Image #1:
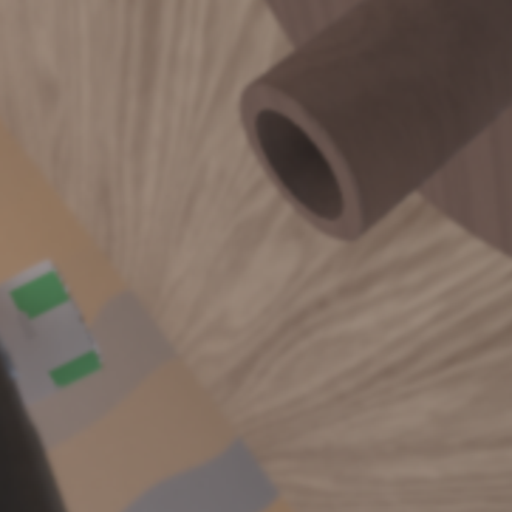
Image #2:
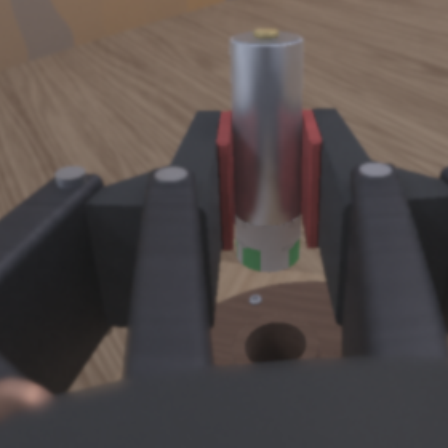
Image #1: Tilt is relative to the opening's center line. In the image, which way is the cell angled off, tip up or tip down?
Tip down
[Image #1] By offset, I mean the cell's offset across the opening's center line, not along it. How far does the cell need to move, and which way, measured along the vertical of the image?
2 mm toward the bottom
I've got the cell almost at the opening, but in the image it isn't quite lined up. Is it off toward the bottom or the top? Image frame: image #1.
top
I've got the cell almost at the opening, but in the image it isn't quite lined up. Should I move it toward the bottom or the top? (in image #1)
bottom
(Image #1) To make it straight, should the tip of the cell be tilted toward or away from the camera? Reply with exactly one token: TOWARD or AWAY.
AWAY
